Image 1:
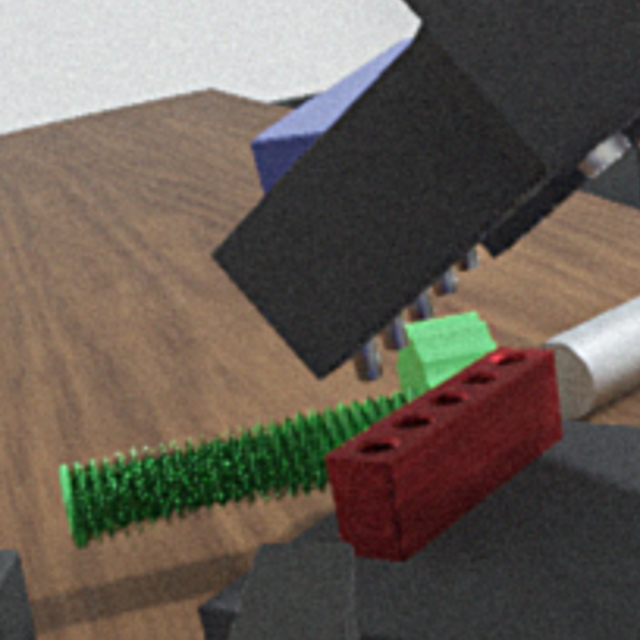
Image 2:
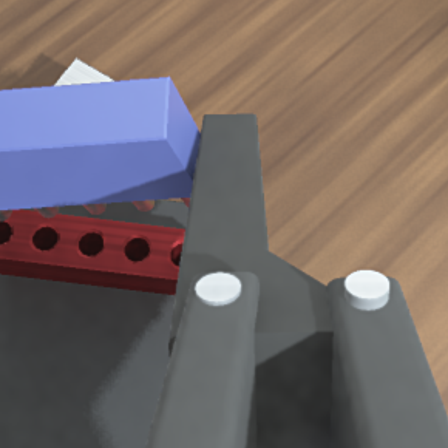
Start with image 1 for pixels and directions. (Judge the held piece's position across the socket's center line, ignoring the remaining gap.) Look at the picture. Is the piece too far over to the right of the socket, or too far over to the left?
left
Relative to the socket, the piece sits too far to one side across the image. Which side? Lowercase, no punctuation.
left
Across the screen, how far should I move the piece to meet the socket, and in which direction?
1.7 mm to the right
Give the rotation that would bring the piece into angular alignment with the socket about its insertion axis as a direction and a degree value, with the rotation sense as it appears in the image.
clockwise 8 deg
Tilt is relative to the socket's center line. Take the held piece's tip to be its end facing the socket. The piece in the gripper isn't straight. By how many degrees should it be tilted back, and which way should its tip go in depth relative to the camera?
7°, tip toward the camera
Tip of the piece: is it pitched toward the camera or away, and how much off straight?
Away, 7°
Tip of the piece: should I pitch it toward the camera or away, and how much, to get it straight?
Toward, 7°
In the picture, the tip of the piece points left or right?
right
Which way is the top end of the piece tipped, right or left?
It's tipped left.
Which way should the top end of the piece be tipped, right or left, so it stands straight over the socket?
It should be tipped right.
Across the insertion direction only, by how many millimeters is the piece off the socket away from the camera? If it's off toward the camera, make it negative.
+4.1 mm
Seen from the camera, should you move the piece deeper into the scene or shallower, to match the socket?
Shallower
